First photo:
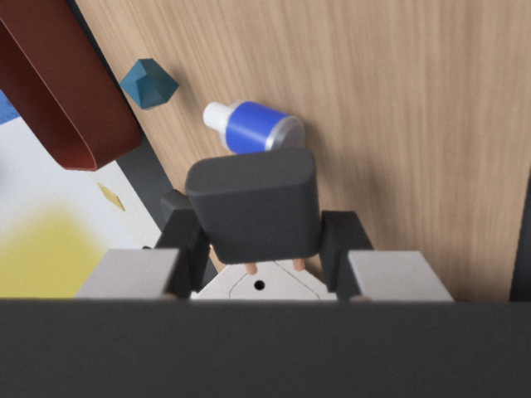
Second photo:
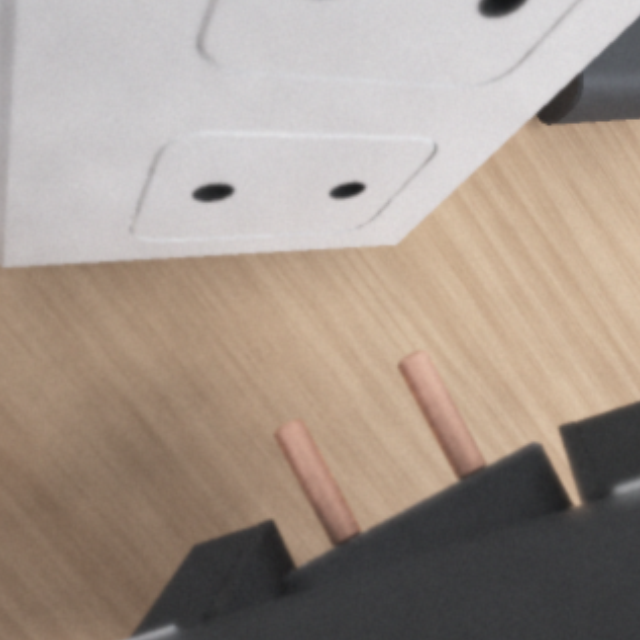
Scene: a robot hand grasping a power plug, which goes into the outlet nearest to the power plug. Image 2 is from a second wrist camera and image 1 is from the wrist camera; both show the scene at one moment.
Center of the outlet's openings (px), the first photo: (274, 297)
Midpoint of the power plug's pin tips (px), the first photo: (275, 269)
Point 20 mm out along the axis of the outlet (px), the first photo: (278, 278)
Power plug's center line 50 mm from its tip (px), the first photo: (251, 177)
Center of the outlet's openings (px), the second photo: (283, 191)
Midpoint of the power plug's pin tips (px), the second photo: (347, 390)
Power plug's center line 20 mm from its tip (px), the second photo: (419, 524)
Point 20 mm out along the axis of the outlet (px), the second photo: (321, 334)
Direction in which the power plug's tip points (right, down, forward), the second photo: [-0.47, -0.88, -0.01]
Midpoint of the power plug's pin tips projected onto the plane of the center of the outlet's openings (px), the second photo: (294, 186)
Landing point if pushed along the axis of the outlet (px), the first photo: (271, 298)
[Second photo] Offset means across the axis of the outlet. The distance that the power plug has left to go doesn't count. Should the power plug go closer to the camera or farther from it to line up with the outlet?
Farther
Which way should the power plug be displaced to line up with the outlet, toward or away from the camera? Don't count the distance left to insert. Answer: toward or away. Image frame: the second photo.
away
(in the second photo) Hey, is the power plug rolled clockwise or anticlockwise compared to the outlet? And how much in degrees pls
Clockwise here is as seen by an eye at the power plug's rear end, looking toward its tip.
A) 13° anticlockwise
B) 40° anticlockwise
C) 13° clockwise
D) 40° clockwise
B
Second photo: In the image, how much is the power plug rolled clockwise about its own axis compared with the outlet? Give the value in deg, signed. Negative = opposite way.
-40
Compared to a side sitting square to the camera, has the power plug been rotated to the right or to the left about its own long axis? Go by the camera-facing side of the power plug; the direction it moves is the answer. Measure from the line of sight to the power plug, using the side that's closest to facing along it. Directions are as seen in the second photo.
Left
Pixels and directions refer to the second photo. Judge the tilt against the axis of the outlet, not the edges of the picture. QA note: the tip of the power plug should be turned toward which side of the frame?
Right
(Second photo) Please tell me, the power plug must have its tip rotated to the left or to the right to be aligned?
To the right.
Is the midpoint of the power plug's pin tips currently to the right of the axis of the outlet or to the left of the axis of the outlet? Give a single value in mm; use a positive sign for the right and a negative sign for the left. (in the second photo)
1.5
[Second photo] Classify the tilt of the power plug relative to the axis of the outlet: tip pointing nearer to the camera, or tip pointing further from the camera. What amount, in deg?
Nearer, 1°
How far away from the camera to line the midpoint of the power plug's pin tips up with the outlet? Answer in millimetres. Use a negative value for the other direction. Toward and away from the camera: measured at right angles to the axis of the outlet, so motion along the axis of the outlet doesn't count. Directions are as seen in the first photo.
0.8
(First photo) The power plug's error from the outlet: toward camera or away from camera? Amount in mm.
Toward camera, 0.8 mm.
